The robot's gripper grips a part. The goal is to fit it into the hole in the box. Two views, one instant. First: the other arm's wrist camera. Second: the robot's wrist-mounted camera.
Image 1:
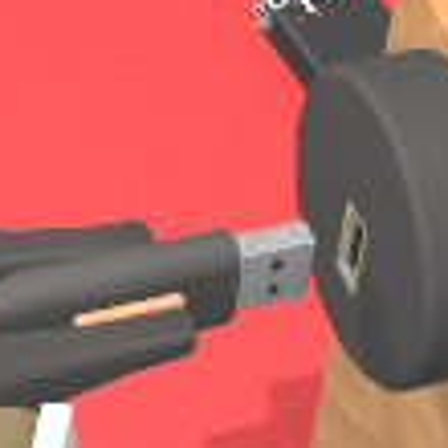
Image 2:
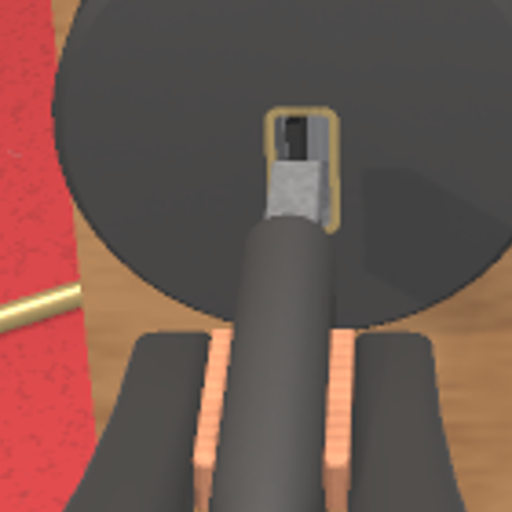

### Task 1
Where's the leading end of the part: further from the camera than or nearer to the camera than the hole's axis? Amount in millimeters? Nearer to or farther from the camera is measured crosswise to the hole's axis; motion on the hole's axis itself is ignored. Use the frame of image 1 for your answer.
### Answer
0.1 mm further
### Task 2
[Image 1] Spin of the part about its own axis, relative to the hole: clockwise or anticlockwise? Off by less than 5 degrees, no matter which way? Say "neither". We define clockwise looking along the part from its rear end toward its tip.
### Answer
neither
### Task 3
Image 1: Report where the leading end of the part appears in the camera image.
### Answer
[306, 258]
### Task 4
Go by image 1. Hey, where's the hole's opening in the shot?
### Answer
[351, 248]
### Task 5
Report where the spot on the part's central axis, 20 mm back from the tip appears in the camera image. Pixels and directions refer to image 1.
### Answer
[177, 287]
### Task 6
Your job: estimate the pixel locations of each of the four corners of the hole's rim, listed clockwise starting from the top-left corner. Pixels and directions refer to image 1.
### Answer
[350, 206], [363, 231], [352, 290], [339, 265]
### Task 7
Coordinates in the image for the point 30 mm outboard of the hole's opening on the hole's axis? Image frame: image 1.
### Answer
[158, 291]
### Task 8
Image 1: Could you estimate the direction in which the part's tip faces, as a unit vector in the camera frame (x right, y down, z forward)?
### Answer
[0.94, -0.22, 0.26]
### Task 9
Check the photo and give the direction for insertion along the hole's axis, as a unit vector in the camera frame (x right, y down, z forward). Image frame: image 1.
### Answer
[0.94, -0.22, 0.26]
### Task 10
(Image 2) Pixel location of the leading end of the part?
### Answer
[298, 213]
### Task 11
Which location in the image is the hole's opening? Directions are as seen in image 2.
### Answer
[302, 171]
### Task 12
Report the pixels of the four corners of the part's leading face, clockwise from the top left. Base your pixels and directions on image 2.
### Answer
[271, 158], [321, 158], [324, 266], [276, 266]
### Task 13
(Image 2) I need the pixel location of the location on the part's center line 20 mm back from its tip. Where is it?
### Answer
[285, 351]
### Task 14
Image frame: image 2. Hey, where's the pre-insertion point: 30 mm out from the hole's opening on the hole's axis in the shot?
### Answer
[284, 373]
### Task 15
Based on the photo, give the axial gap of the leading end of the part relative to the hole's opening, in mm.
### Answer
7.1
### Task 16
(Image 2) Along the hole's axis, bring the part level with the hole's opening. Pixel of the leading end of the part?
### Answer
[302, 172]
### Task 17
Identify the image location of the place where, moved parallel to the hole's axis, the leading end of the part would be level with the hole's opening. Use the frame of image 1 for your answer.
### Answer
[351, 248]
